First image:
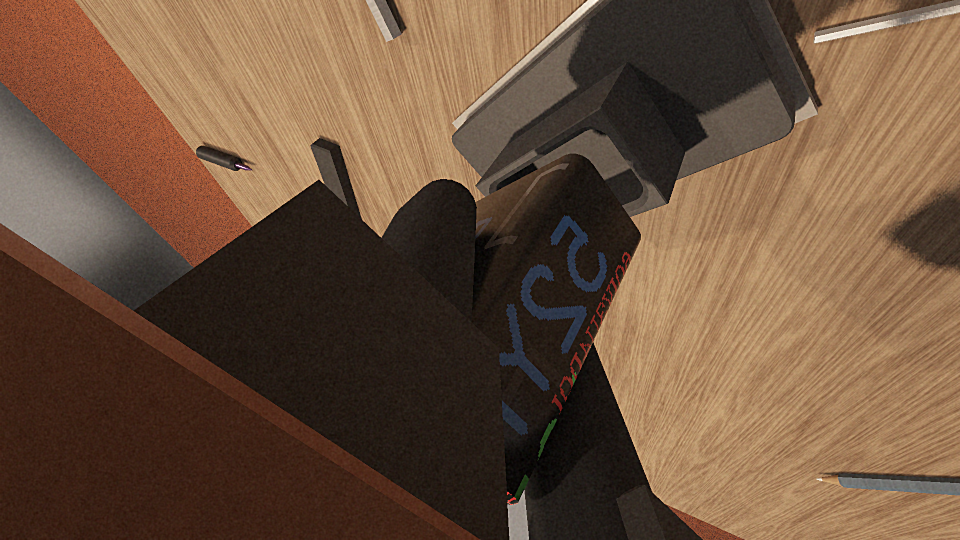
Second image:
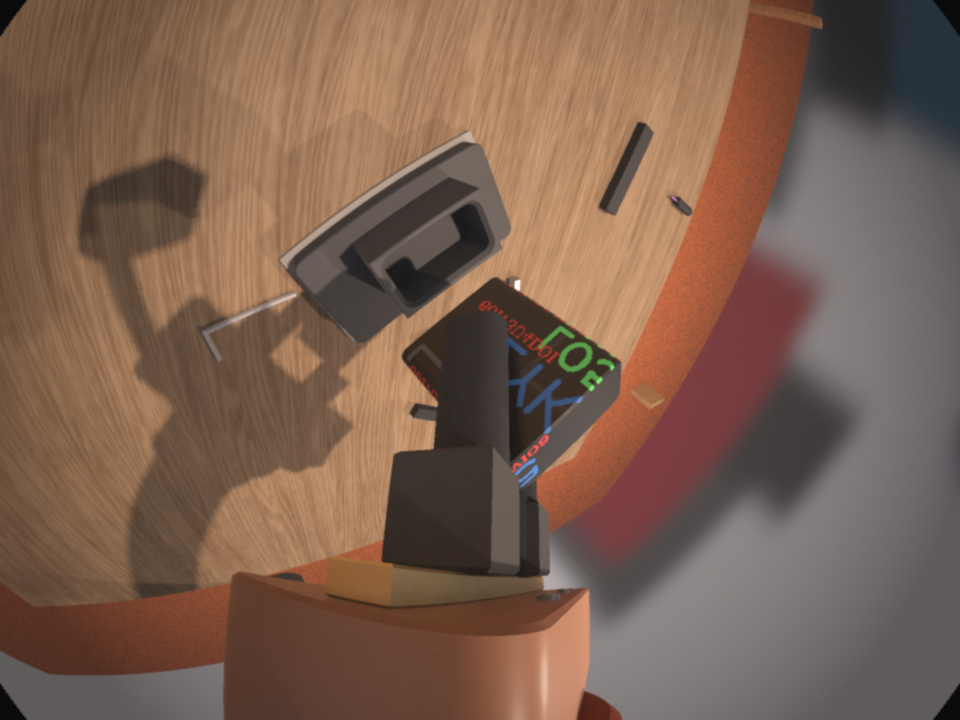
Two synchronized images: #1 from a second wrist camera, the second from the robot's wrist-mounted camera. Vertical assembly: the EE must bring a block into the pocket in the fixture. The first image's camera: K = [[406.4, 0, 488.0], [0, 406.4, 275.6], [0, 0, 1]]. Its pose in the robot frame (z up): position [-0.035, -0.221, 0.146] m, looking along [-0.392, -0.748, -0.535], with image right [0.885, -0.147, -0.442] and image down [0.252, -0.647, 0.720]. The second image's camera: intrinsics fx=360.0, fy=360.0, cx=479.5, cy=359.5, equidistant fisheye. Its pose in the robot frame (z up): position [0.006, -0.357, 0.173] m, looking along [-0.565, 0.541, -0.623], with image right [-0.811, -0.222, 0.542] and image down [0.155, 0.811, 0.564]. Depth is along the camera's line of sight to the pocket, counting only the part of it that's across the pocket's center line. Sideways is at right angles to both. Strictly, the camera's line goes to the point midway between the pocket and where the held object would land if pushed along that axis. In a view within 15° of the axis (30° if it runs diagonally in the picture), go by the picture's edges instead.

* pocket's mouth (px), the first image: (560, 194)
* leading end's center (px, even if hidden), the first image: (537, 225)
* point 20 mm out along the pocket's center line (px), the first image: (537, 234)
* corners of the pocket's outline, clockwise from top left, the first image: (488, 190), (596, 127), (648, 198), (534, 241)
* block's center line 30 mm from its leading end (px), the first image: (474, 317)
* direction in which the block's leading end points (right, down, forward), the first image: [0.50, -0.71, 0.50]
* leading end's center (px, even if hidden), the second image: (460, 332)
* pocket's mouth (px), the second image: (442, 254)
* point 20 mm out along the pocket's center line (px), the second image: (465, 272)
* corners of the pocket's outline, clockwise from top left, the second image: (381, 265), (475, 200), (494, 246), (411, 308)
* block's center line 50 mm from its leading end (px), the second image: (552, 415)
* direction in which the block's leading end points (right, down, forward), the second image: [-0.59, -0.55, 0.59]
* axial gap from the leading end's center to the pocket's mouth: 34.5 mm
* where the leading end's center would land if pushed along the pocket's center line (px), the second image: (421, 293)
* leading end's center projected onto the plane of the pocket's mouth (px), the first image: (581, 148)

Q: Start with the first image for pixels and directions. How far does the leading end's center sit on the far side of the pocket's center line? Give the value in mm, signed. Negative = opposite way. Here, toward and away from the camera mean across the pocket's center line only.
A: -19.6

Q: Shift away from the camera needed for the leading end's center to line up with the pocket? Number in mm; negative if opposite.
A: 19.6

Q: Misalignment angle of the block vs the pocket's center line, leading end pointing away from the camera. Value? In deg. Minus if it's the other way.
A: -2

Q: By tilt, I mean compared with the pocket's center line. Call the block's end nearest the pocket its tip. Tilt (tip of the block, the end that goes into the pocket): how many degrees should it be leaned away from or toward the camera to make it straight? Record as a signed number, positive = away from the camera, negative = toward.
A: 2°

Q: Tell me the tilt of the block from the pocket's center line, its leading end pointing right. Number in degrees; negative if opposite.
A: 3

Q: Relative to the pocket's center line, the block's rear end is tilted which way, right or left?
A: left

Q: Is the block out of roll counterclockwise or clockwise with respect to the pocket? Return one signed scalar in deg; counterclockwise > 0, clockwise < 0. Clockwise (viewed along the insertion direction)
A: -1

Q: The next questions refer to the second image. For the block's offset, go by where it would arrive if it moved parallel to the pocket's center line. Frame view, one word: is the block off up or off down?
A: down
